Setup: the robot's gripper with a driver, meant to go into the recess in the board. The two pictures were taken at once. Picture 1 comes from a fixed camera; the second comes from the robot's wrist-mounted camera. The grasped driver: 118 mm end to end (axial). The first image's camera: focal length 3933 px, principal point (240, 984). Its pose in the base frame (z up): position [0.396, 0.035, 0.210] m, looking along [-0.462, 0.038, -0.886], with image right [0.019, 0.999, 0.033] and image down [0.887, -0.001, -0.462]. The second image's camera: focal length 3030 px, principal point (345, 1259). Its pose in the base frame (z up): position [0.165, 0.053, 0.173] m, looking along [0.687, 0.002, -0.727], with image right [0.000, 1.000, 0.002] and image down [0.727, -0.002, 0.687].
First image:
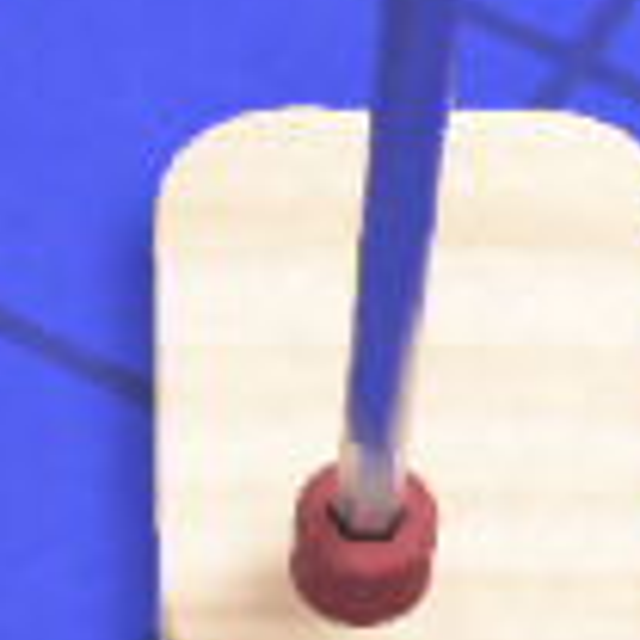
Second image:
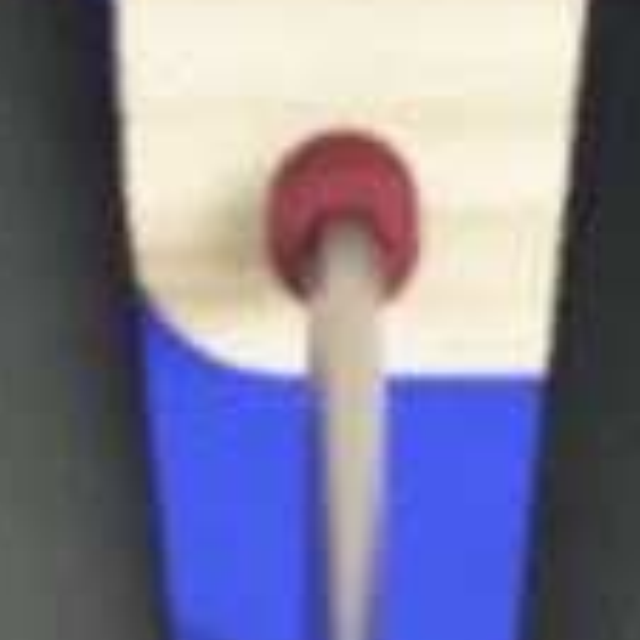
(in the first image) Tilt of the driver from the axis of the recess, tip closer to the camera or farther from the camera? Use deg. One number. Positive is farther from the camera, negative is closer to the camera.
0

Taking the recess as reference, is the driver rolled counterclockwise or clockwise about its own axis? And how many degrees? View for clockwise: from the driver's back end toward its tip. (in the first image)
0°
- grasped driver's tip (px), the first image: (367, 510)
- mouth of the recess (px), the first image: (366, 512)
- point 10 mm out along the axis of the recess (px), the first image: (376, 424)
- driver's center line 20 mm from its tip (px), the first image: (387, 326)
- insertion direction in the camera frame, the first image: [-0.03, 0.46, 0.89]
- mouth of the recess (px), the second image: (343, 248)
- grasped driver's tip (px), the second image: (344, 247)
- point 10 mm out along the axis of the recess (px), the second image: (344, 322)
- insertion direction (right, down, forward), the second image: [0.00, -0.69, 0.73]
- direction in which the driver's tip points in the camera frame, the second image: [0.00, -0.69, 0.73]
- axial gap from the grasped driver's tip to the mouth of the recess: 0.2 mm
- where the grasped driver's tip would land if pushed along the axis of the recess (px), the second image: (344, 246)
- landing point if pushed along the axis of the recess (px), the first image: (367, 511)
